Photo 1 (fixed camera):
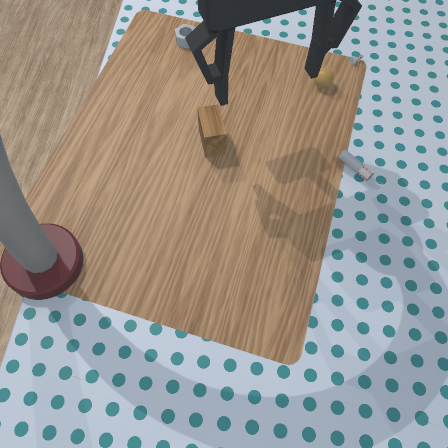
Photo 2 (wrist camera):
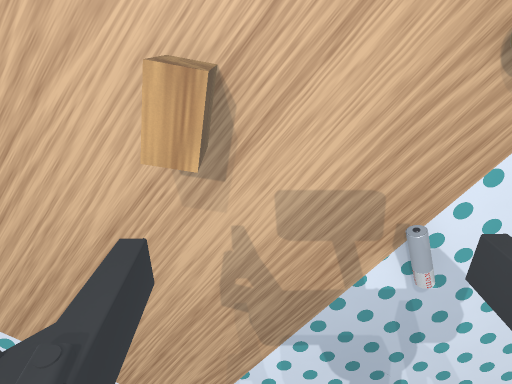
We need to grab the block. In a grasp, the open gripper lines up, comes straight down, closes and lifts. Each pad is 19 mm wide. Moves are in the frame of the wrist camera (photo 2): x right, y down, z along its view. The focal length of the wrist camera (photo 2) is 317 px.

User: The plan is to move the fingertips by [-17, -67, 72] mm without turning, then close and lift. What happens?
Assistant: A finger hits the block on the way in.

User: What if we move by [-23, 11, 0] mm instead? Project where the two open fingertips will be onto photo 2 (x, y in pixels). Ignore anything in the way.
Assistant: [80, 297] and [403, 292]
